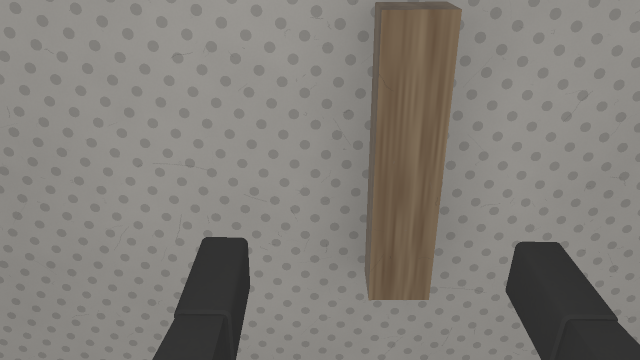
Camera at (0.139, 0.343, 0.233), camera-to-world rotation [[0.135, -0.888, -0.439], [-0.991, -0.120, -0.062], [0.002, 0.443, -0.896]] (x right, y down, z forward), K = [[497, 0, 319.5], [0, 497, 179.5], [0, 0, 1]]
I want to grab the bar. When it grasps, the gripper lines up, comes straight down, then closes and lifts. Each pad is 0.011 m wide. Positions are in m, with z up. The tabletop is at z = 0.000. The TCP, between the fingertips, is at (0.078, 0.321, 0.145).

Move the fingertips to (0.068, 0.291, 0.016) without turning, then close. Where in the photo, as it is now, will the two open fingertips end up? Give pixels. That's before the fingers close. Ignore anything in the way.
(348, 120) and (470, 122)

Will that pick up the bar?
Yes.
